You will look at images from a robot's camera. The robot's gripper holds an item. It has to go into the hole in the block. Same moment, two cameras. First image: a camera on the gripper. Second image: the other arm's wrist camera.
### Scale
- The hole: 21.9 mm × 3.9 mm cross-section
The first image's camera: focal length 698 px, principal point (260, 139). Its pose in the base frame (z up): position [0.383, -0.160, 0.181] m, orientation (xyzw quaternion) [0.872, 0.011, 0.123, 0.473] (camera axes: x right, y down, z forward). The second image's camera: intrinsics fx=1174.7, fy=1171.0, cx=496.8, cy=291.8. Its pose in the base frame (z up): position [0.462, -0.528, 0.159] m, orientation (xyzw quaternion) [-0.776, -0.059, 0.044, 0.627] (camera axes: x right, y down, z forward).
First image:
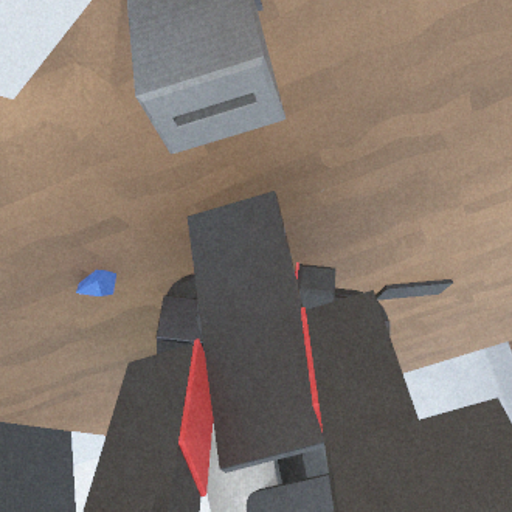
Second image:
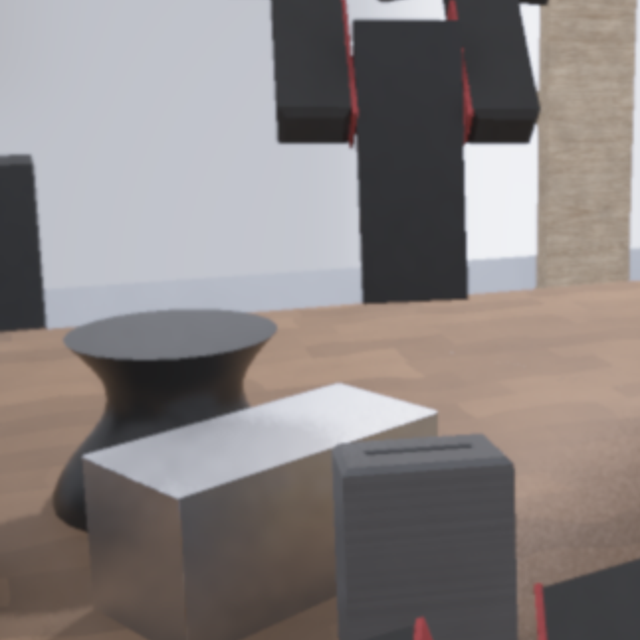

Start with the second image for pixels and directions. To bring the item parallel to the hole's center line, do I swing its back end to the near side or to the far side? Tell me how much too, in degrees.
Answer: 0°
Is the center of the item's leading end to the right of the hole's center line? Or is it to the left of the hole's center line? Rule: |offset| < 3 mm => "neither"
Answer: neither
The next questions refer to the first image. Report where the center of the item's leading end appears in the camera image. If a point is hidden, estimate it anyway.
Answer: (232, 206)
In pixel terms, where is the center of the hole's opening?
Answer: (214, 110)
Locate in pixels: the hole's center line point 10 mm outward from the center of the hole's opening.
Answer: (220, 140)
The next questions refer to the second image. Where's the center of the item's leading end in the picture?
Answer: (415, 301)
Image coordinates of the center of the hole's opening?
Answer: (419, 449)
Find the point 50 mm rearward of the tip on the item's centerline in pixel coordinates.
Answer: (407, 49)
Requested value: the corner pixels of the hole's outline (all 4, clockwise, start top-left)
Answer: (364, 450), (470, 443), (474, 447), (366, 455)
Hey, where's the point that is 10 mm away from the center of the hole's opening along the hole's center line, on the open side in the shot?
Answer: (418, 400)
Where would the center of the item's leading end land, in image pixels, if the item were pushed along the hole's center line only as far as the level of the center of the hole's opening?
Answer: (419, 449)
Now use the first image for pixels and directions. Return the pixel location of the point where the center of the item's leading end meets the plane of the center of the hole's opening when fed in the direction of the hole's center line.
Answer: (215, 111)
